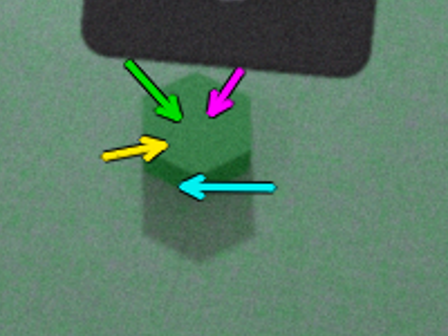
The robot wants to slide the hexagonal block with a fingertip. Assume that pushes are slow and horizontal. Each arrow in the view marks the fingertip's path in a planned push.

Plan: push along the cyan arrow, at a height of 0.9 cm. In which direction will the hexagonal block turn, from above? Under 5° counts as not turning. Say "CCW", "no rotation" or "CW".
CW
